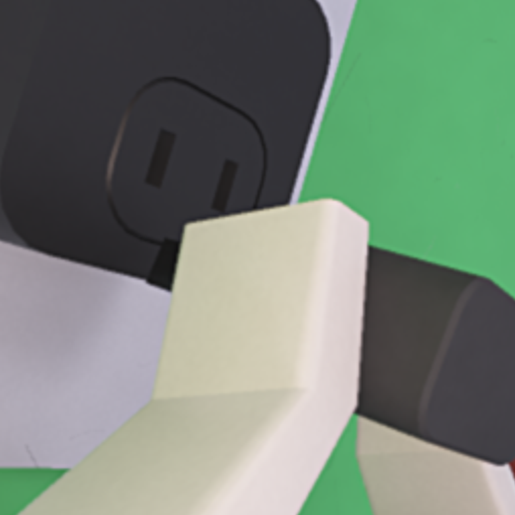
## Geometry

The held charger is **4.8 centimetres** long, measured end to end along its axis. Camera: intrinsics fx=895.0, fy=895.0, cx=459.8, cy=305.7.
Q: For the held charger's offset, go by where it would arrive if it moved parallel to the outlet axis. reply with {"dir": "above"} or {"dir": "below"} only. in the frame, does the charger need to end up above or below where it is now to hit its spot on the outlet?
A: {"dir": "above"}
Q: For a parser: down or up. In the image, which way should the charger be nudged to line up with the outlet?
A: up
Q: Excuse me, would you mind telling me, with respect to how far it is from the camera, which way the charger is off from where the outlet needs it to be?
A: Too near the camera
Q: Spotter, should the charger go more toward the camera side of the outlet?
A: No
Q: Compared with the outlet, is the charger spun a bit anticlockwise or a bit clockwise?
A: clockwise
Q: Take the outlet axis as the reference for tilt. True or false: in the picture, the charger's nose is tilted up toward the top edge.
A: True
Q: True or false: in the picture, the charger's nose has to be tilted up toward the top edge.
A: False
